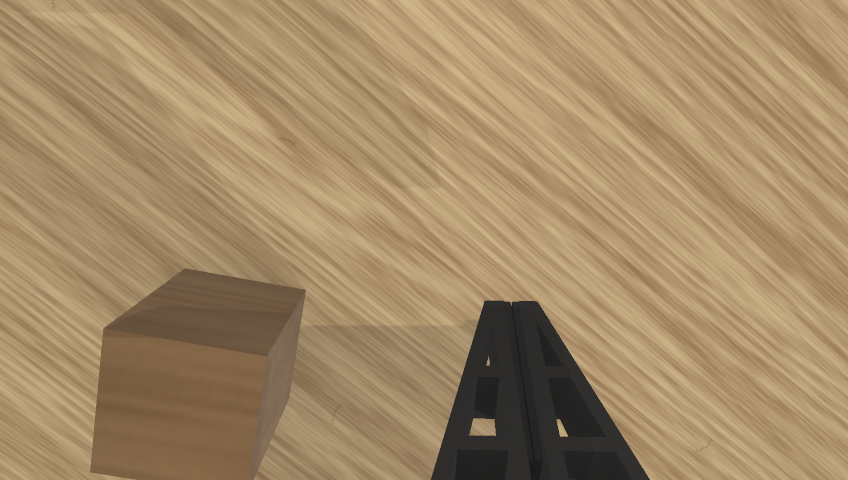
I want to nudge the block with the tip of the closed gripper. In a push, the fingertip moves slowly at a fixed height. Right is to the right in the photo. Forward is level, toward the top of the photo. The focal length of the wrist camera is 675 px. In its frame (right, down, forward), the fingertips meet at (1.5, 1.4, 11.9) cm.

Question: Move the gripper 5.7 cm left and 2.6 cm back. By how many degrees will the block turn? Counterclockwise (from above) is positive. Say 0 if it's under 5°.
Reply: -49
